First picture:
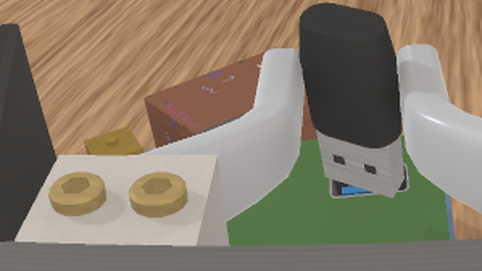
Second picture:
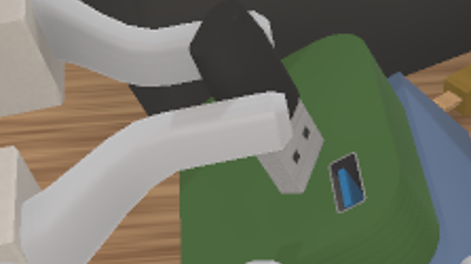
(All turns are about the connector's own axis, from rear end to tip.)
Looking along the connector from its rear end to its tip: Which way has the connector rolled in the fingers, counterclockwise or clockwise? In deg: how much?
Clockwise, 28 degrees
